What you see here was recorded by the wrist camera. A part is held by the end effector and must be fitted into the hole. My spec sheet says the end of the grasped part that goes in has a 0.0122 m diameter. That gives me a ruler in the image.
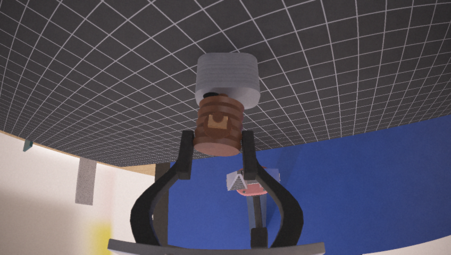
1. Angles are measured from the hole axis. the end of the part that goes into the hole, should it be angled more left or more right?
left

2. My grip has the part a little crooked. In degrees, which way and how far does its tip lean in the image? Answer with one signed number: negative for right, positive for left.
-6°

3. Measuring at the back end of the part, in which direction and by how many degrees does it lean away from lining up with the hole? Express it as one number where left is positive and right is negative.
+6°

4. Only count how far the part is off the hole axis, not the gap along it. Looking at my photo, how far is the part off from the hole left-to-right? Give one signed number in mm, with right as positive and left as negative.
+7.7 mm

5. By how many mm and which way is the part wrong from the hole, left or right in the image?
7.7 mm right

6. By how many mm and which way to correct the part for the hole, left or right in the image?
7.7 mm left
